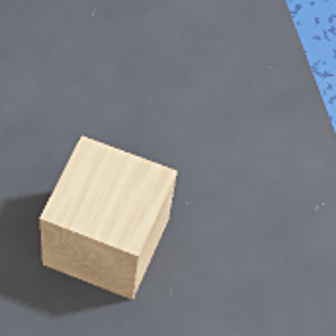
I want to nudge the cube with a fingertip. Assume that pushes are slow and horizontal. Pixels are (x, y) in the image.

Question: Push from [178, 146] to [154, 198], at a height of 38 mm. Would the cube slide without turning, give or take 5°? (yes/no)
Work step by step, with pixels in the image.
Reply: In the image, it goes mostly down.
The center of mass is at [107, 219]. Projected to the push's height, it's at [108, 210].
The push's line passes right of the center of mass.
Pushing down, right of the center of mass, turns it clockwise.
Answer: no
